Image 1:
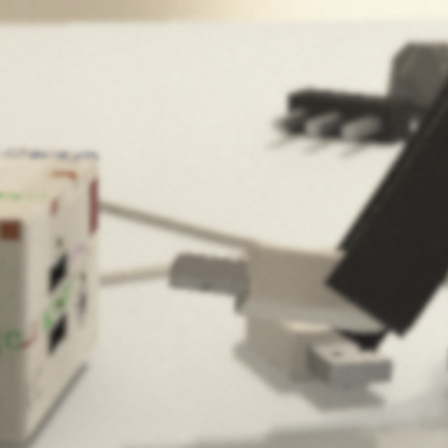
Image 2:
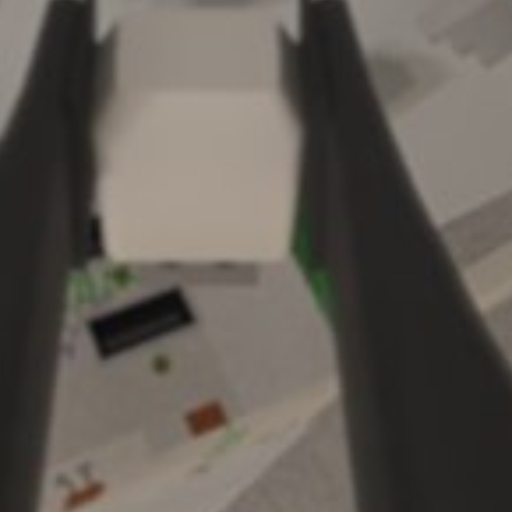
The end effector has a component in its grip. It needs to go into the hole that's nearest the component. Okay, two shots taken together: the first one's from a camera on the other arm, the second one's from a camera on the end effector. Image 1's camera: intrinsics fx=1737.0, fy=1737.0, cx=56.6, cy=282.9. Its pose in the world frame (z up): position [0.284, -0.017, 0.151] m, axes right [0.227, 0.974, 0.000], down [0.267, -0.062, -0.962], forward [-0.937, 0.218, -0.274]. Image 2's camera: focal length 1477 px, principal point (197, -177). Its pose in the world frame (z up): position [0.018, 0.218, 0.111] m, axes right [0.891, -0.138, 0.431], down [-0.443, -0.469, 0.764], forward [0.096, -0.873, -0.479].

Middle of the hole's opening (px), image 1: (58, 272)
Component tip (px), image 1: (173, 269)
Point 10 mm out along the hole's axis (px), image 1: (115, 276)
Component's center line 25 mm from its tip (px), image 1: (319, 288)
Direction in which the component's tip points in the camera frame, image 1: [-0.99, -0.13, -0.05]
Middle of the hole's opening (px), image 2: (141, 322)
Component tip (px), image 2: (197, 266)
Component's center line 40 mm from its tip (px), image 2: (197, 55)
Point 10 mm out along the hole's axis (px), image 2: (165, 287)
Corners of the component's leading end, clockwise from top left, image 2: (139, 245), (256, 245), (257, 287), (138, 287)
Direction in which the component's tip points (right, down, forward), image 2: [0.00, 0.65, 0.76]
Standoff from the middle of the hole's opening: 20 mm
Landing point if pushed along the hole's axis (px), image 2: (147, 337)
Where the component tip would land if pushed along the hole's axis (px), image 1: (58, 262)
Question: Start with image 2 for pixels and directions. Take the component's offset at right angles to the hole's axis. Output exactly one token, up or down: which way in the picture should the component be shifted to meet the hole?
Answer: up
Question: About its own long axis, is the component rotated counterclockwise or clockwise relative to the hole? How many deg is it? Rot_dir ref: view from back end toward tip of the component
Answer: Clockwise, 27 degrees
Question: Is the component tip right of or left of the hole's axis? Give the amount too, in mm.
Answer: Right, 1 mm
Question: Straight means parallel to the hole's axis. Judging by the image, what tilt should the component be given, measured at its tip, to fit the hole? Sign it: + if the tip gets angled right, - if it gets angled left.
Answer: -16°
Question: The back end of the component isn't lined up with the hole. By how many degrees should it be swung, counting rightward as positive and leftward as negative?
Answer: +16°
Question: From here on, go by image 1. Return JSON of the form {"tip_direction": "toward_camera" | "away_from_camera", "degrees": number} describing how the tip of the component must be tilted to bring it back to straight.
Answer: {"tip_direction": "away_from_camera", "degrees": 16}
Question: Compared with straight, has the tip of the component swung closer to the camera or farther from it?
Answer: closer
